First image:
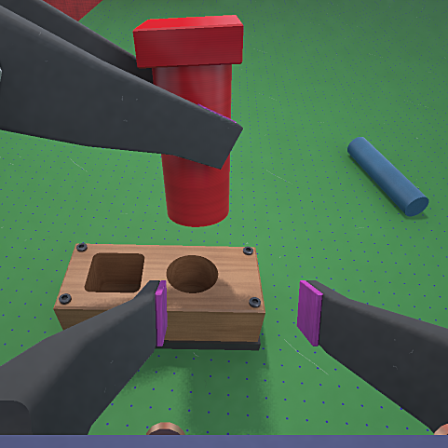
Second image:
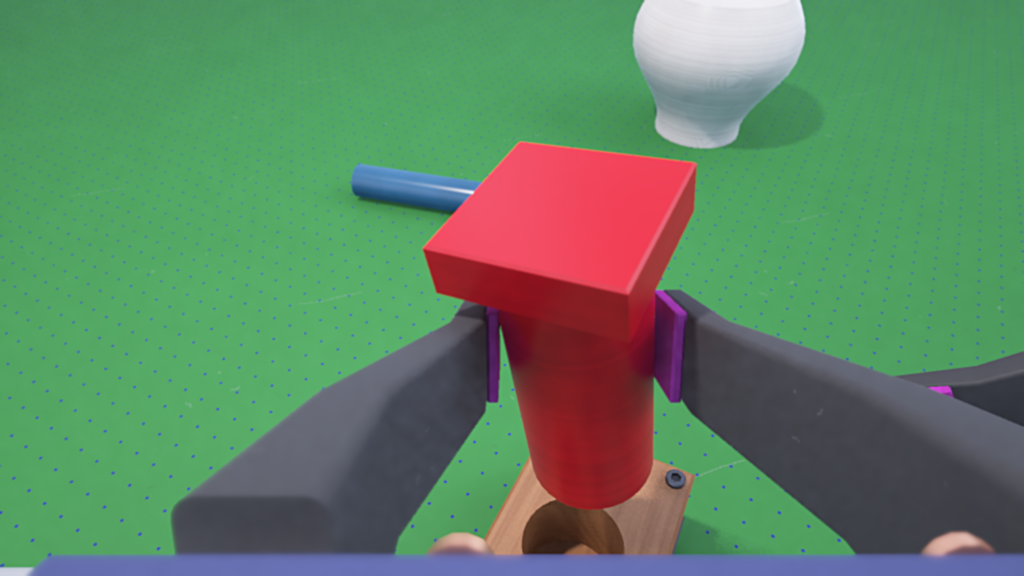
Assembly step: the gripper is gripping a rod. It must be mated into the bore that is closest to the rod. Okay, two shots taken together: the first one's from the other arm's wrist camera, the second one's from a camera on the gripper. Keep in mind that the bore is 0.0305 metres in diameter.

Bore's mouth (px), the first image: [192, 273]
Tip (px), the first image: [198, 210]
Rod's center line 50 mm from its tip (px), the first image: [193, 98]
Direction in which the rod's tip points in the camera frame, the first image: [0.04, 0.76, 0.65]
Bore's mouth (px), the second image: [572, 544]
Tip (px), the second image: [591, 453]
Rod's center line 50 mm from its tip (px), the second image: [575, 308]
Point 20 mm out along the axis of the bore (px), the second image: [577, 511]
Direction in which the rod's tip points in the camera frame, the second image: [0.15, 0.74, 0.66]
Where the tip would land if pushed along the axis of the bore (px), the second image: [578, 539]
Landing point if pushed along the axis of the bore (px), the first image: [196, 274]
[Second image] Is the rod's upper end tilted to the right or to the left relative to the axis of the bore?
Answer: Left
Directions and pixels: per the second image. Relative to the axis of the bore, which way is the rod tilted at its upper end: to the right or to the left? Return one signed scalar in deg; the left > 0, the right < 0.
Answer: 8
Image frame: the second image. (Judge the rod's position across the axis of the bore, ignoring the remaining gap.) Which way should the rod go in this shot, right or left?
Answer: It should go left.
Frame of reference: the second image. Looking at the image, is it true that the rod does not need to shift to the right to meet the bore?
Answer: Yes
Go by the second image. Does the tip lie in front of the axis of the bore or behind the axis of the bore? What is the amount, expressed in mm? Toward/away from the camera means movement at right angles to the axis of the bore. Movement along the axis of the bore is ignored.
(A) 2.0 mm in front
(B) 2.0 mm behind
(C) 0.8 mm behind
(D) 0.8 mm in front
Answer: B
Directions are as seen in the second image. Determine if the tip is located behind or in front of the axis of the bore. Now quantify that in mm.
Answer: Behind, 2.0 mm
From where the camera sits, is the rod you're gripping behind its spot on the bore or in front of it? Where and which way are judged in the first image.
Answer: In front
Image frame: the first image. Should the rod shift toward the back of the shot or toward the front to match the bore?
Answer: Toward the back
